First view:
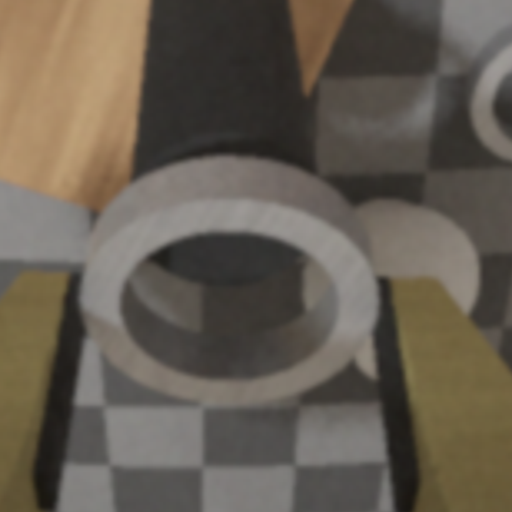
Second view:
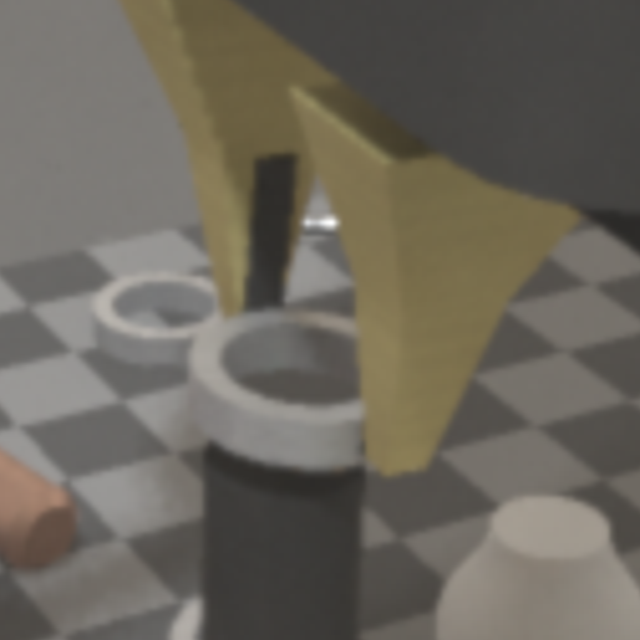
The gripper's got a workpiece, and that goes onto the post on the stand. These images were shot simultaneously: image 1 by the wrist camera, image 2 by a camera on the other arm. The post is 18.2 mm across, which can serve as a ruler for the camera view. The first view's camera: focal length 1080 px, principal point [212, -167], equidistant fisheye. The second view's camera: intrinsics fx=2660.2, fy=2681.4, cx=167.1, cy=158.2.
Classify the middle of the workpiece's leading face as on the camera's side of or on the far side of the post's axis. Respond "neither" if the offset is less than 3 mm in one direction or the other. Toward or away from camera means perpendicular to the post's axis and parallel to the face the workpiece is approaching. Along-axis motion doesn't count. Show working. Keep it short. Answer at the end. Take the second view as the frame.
The second view: leading end at [299, 410], post at [284, 457]
The first view: leading end at [230, 265], post at [225, 213]
Let g be the gap along the axis, d the offset away from the second view's camera, and s the offset to the right in the second view
s ≈ 1.5 mm
In the second view it looks 5.2 mm out along the axis: 0.86 g + 0.51 d = 5.2
In the first view it looks 0.3 mm across the axis (right is positive): 0.85 d - 0.53 s = 0.3
Solving: g = 5.3 mm, d = 1.3 mm
Answer: neither
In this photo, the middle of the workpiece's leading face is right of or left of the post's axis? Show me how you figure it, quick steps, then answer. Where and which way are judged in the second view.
Leading end at [299, 410], post at [284, 457]
Gap along the axis ≈ 5.2 mm
Pushed straight on, it lands at [298, 451]
Its miss has a component of 13.8 px right
Scale that way ≈ 8.92 px/mm
Offset = 13.8 / 8.92 = 1.5 mm
Answer: Right
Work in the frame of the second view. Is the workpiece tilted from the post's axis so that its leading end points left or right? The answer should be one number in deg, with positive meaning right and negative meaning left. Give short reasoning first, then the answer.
Leading end at [299, 410]
10 mm back along its center line: [307, 330]
If it were straight, that would be at [301, 330]
The difference has a component of 5.6 px right
At about 9.09 px/mm, that's 5.6 / 9.09 = 0.6 mm
Its tail end leans asin(0.6 / 10) = 3° that way, so its leading end points left
Answer: -3
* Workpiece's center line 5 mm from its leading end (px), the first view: [229, 303]
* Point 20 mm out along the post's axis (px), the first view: [229, 363]
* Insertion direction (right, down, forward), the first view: [-0.01, -0.29, 0.96]
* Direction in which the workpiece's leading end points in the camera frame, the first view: [0.02, -0.34, 0.94]
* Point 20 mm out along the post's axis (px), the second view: [288, 296]
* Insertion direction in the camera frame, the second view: [-0.01, 0.91, 0.41]
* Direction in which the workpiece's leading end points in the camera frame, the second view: [-0.07, 0.91, 0.41]
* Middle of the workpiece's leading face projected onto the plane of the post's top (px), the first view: [228, 230]
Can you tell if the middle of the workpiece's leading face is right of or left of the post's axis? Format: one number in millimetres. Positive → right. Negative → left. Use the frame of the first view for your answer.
0.3
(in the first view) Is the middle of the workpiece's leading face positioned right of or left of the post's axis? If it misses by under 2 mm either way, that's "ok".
ok
